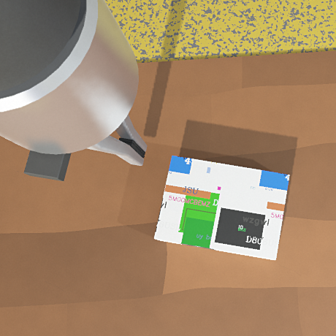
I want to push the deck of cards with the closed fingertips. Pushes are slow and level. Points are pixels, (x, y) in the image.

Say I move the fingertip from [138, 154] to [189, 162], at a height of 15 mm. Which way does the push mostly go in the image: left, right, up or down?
right

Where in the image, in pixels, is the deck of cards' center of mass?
[223, 208]

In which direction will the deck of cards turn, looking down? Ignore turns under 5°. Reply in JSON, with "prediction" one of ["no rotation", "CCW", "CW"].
{"prediction": "CW"}
